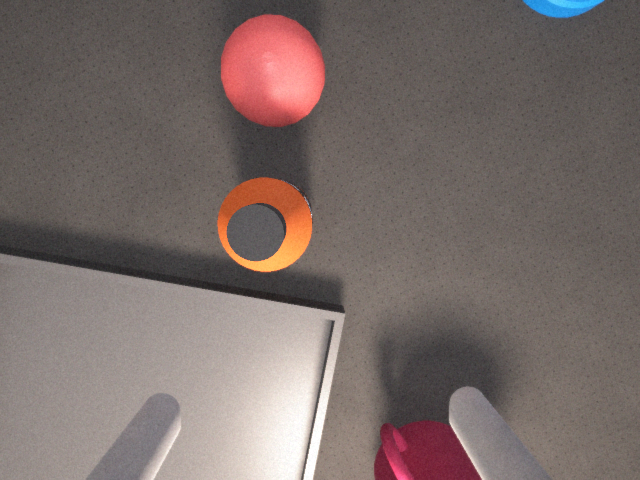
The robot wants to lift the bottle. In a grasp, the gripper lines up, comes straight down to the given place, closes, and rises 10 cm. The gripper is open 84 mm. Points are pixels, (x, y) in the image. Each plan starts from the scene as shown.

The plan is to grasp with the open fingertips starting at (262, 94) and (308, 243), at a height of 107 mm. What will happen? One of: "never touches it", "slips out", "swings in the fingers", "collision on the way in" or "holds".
slips out

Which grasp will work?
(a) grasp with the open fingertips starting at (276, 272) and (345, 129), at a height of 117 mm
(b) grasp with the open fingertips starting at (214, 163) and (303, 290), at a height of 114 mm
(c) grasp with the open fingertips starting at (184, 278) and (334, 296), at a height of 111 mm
(b)

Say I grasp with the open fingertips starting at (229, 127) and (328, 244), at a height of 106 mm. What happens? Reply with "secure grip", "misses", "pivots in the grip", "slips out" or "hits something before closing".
slips out
